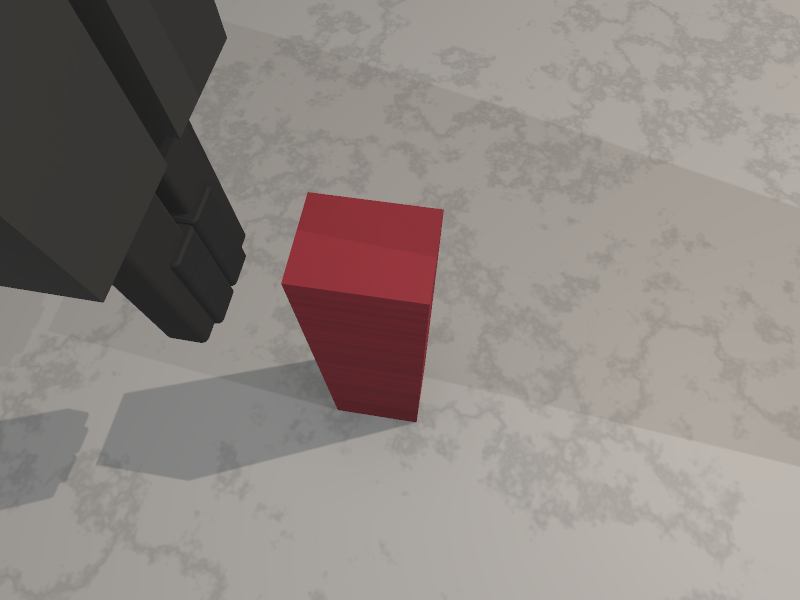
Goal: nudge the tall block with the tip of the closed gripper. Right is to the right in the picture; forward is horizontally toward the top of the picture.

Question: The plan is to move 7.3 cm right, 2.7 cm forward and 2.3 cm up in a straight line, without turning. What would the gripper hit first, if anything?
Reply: The tall block
